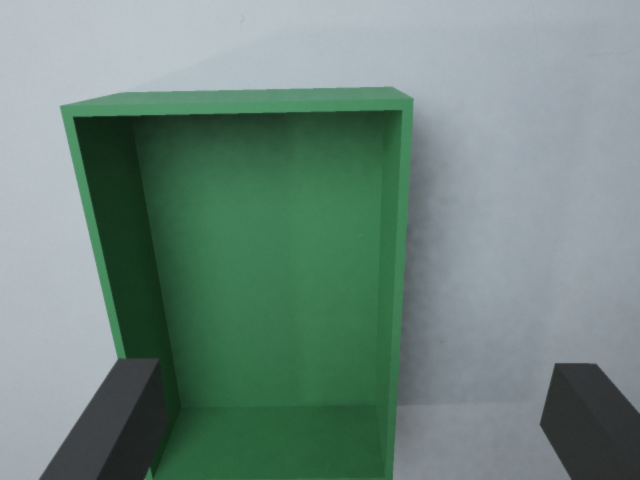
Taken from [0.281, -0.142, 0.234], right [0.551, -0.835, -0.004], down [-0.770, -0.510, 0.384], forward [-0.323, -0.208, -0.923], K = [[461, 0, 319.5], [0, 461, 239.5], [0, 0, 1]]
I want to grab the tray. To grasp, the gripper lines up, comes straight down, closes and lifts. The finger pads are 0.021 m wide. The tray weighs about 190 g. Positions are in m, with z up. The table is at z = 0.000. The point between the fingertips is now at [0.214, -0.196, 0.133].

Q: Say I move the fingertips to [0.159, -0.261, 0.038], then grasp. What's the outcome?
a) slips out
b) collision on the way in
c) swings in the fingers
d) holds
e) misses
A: d

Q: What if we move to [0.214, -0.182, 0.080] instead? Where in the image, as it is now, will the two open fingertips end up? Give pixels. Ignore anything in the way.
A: [175, 273] and [452, 275]

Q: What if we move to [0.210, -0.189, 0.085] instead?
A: [183, 297] and [462, 300]
